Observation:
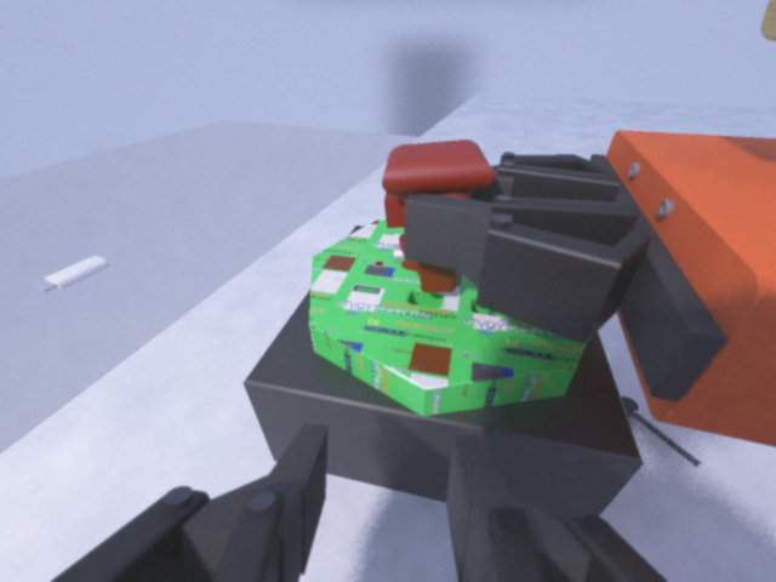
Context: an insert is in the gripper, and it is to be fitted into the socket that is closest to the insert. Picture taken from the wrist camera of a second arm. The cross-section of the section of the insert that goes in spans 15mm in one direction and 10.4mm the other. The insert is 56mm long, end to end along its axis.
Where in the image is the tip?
(437, 286)
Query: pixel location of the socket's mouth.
(426, 297)
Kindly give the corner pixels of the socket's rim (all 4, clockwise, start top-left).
(411, 288), (445, 293), (442, 307), (407, 302)
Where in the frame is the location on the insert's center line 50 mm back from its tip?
(435, 167)
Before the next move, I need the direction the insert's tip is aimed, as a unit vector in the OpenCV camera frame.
[0.09, 0.81, 0.58]
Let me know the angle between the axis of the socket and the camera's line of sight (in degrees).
53°
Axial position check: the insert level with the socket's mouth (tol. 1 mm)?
No
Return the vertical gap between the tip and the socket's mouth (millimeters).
6.3 mm
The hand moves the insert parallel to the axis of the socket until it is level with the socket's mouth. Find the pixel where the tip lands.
(436, 297)
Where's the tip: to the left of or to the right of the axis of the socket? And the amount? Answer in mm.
Right, 4.5 mm
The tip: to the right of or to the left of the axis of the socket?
Right
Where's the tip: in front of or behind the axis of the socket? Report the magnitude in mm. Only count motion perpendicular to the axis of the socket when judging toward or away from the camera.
Behind, 0.7 mm
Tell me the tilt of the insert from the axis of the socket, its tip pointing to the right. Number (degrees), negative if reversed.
5
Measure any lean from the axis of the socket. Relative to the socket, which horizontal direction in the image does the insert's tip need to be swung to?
Left
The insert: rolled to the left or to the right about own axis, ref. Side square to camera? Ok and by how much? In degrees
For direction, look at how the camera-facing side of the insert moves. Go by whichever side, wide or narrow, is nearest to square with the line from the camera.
Right, 2°
